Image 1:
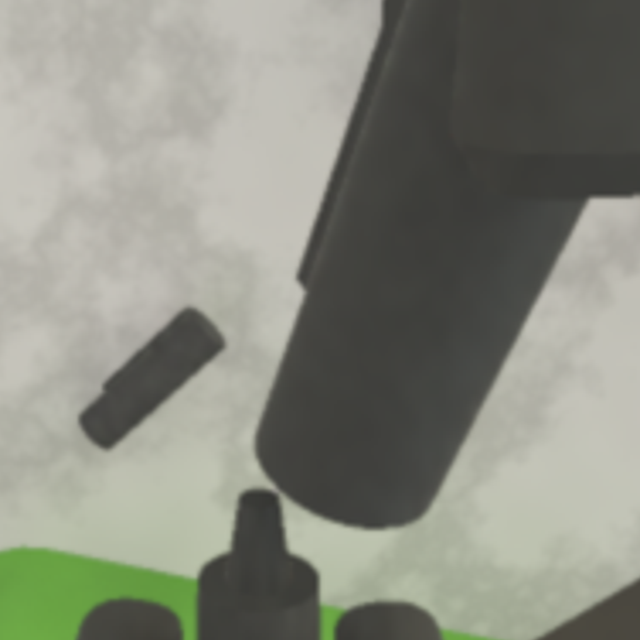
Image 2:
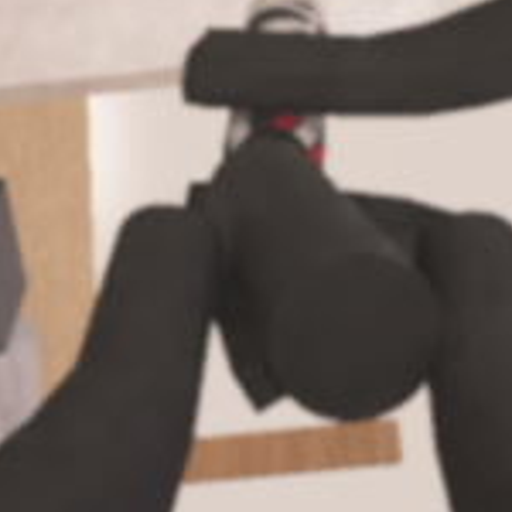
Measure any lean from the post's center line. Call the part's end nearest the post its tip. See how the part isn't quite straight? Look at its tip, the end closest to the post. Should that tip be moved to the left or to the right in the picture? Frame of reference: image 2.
Right
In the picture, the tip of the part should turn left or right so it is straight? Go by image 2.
right
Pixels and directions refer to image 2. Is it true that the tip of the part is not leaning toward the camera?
Yes
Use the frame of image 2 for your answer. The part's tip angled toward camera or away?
away
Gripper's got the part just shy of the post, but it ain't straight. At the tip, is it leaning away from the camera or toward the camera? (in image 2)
Away
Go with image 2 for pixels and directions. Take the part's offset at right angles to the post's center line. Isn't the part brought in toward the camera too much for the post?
Yes
